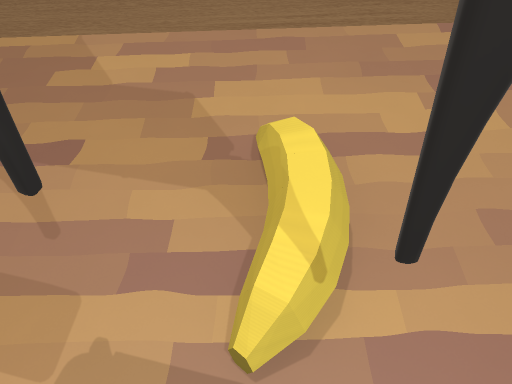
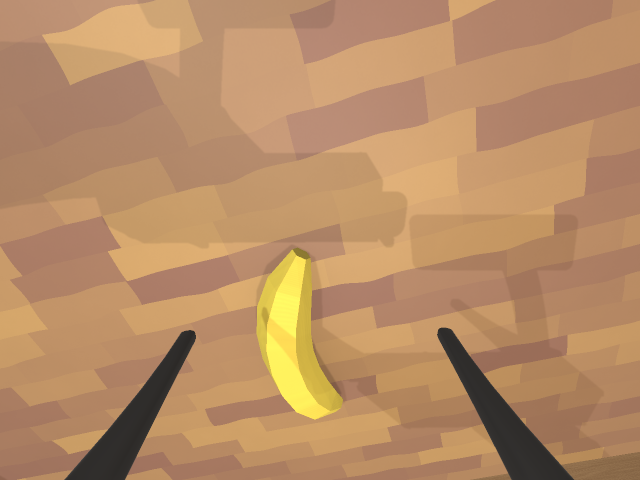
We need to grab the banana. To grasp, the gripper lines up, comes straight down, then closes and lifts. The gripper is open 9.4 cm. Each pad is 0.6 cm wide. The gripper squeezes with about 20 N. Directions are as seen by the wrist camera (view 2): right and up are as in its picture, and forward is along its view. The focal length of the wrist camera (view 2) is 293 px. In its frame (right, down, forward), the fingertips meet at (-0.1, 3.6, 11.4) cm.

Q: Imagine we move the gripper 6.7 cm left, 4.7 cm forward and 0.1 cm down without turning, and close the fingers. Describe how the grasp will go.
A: A finger hits the banana on the way in.

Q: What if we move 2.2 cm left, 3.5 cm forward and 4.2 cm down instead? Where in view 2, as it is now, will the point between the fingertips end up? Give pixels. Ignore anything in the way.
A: (275, 395)

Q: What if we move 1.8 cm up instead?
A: (317, 286)

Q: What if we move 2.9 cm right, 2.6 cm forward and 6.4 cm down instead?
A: (378, 449)

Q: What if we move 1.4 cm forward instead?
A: (317, 323)

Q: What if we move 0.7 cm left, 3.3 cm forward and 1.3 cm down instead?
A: (304, 339)

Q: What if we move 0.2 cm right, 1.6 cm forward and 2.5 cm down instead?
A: (321, 379)

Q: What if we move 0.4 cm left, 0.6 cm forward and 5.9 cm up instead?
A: (307, 185)
